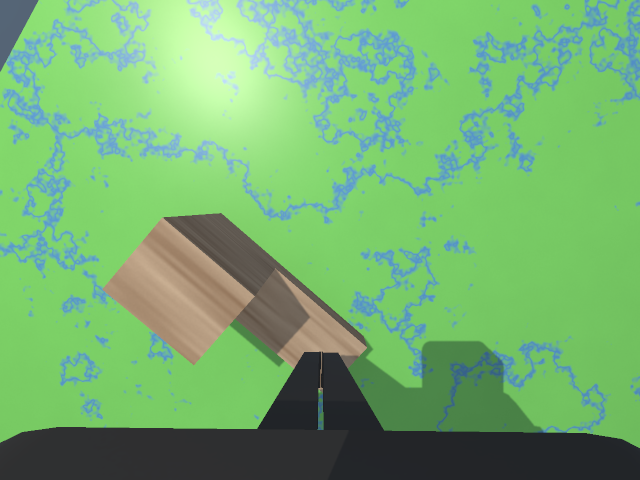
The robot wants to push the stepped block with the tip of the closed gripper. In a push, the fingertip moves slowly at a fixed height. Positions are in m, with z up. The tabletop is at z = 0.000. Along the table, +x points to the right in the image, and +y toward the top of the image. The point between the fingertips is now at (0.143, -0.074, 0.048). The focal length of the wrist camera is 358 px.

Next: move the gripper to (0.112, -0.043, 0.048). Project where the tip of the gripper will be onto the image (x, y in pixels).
(242, 280)

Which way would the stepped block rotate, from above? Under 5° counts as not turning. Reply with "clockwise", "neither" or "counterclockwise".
counterclockwise

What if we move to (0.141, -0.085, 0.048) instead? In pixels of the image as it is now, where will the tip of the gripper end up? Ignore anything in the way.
(316, 383)

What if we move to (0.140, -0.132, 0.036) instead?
(314, 470)

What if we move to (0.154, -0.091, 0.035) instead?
(345, 382)
